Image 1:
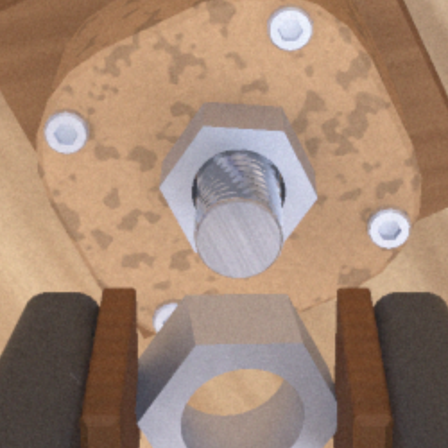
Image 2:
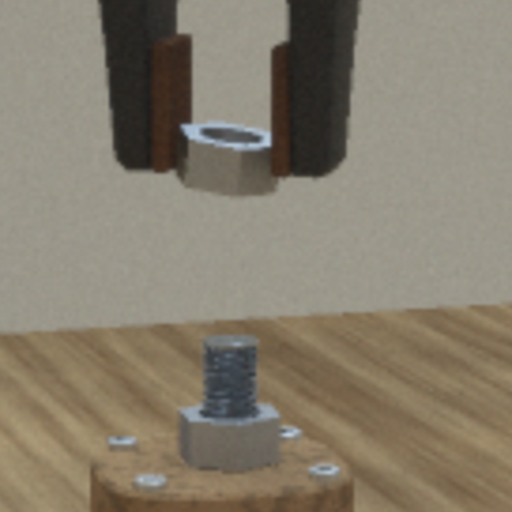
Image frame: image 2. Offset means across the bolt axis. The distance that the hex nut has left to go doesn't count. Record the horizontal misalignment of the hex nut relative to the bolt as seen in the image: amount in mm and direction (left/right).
1 mm left
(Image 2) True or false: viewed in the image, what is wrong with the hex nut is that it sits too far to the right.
False
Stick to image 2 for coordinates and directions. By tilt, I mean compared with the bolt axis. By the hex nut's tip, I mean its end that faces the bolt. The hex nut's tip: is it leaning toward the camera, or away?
away
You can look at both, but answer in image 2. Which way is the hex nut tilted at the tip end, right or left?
Left
